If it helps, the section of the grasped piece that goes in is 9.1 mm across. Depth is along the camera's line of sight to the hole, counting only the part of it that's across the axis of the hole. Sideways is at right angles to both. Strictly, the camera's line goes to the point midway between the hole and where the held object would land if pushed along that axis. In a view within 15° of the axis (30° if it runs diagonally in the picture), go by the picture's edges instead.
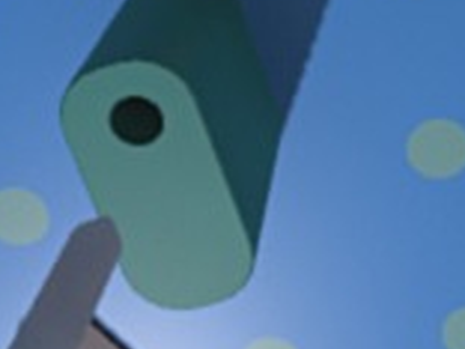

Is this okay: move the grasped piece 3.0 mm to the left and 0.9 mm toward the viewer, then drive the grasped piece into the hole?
Yes. It's already straight, so go ahead.

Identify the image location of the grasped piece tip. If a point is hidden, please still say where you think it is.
(106, 221)

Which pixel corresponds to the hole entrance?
(136, 121)

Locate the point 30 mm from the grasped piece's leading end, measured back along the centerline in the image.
(58, 318)

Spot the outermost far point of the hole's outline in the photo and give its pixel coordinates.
(126, 143)

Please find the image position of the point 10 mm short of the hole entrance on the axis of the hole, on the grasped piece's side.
(125, 143)

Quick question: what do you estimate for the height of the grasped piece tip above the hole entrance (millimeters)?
35.9 mm
